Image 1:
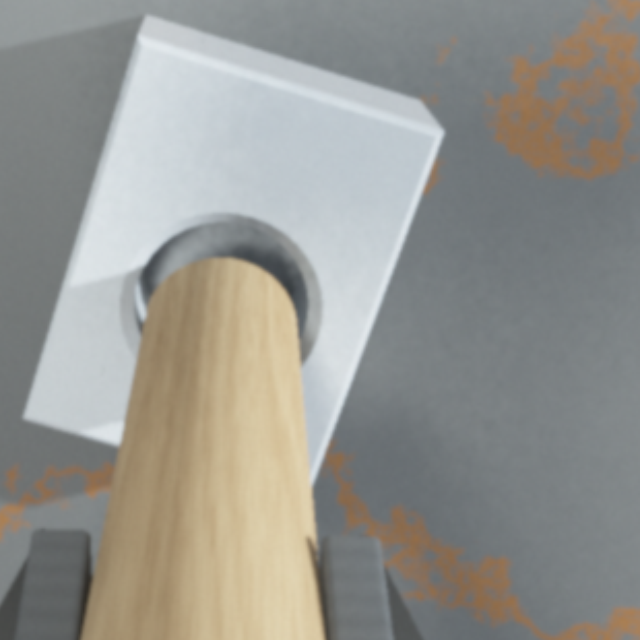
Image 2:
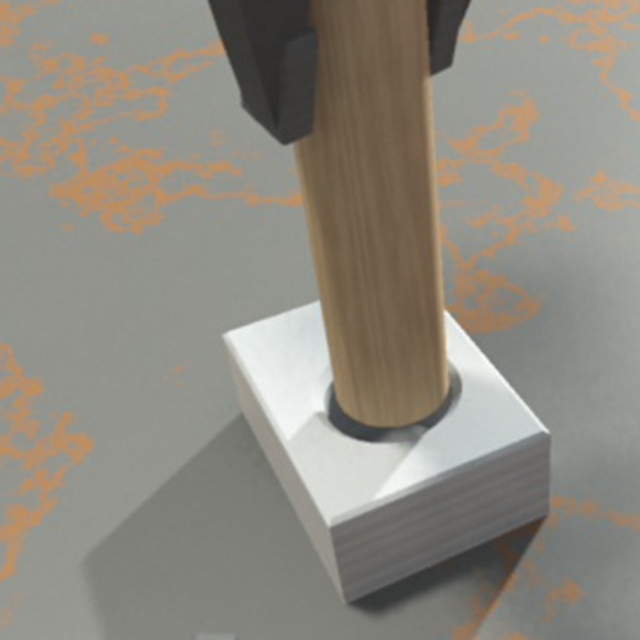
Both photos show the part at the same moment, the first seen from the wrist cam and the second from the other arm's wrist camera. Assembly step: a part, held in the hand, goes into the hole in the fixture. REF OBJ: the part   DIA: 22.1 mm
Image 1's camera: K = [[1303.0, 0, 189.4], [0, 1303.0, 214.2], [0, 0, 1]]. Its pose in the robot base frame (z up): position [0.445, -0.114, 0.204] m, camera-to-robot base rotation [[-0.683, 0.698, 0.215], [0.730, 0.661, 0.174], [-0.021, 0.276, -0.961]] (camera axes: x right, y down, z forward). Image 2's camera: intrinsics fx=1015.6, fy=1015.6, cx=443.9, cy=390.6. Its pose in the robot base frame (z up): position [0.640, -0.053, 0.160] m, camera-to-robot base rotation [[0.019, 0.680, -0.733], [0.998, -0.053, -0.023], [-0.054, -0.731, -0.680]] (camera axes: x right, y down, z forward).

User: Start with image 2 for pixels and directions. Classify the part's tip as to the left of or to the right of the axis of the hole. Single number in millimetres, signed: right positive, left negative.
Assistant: 1.1

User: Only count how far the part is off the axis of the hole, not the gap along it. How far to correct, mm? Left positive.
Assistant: 1.1 mm

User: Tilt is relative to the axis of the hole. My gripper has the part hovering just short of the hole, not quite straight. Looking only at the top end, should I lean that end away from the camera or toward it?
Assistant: Away from the camera.

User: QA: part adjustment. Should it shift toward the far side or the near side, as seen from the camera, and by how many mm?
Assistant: Far side, 1.7 mm
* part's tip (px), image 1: (220, 329)
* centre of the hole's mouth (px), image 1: (221, 310)
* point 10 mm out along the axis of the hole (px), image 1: (221, 335)
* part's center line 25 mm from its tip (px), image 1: (216, 407)
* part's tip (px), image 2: (392, 385)
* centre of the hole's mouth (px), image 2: (387, 389)
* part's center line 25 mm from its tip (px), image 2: (380, 285)
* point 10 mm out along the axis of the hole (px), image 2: (382, 351)
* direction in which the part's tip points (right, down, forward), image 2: [0.05, 0.70, 0.71]
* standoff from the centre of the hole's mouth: 2.5 mm
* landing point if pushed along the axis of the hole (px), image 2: (393, 394)
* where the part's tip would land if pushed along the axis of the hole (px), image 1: (220, 323)

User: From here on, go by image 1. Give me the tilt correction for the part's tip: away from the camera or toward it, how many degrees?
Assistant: Away from the camera, 2°

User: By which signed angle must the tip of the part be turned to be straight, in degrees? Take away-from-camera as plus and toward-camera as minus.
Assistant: +2°

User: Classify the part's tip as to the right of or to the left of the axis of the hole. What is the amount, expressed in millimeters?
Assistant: 0.2 mm left

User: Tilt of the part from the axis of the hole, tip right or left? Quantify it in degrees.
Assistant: 1° right
